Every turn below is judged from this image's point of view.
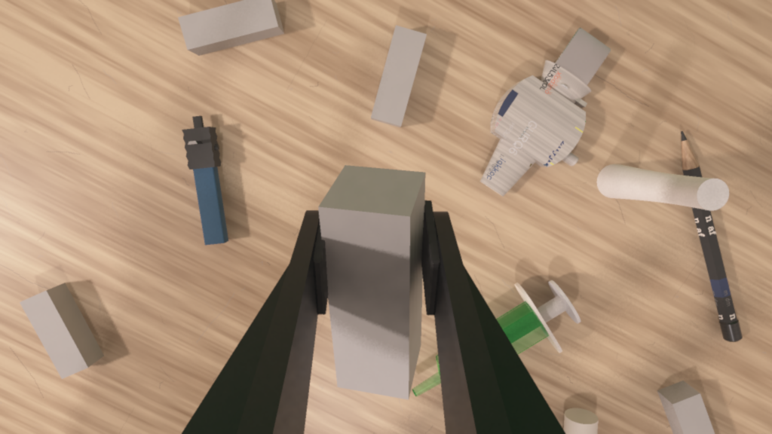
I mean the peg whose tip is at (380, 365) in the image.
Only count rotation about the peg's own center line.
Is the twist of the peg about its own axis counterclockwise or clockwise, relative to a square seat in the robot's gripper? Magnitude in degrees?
13° clockwise
